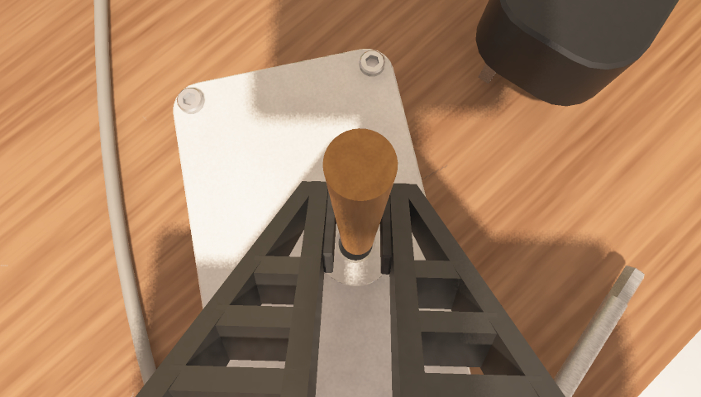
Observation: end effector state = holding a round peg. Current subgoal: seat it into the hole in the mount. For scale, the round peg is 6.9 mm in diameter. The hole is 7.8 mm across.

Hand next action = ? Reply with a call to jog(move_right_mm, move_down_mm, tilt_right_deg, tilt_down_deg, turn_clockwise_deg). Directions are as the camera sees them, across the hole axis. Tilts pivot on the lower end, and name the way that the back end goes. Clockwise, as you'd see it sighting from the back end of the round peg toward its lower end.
jog(-0.4, 0.0, 0, 0, 0)
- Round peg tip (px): (357, 238)
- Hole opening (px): (355, 242)
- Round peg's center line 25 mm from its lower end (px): (358, 220)
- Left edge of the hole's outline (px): (338, 242)
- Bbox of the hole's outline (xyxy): [338, 225, 372, 260]
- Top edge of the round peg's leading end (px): (357, 222)
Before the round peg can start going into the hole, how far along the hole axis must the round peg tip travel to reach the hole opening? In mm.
Unclear from nearly end-on: about 0 to 10 mm. A side view would help.
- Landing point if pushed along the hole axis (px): (357, 242)
